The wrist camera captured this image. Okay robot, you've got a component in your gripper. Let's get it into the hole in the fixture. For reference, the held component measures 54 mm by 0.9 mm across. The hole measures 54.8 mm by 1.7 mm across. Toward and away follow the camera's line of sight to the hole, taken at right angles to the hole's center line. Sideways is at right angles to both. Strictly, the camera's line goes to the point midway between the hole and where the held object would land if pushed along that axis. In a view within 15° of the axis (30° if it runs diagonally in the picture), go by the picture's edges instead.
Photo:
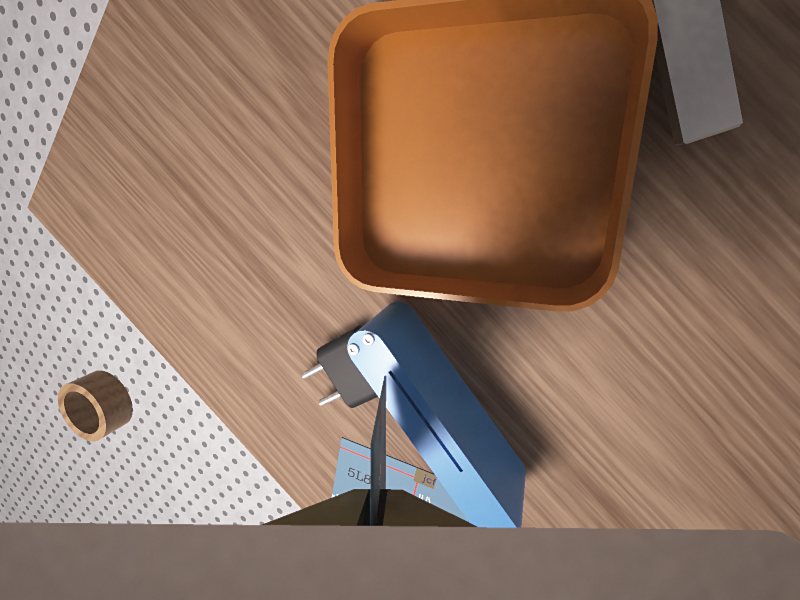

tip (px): (385, 437)
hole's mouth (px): (425, 421)
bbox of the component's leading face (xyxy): [383, 378, 386, 496]
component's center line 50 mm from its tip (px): (379, 490)
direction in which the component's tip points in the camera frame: [0.01, 0.00, 1.00]
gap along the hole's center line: 9.3 mm
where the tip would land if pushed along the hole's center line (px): (392, 426)

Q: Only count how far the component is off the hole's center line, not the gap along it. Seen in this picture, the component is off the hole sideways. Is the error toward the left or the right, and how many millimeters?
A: Toward the left, 12.0 mm

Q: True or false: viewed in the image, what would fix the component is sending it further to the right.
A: True

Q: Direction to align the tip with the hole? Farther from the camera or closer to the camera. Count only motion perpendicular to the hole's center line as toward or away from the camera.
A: closer

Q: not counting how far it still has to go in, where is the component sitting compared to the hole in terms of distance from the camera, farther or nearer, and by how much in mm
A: farther, 11.5 mm

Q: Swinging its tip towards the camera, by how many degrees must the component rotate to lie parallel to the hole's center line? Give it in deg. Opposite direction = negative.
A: 23

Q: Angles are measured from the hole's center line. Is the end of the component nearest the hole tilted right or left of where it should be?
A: left

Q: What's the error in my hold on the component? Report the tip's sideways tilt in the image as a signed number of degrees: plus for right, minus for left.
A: -9°

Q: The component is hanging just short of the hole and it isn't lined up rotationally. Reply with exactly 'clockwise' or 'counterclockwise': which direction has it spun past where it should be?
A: clockwise
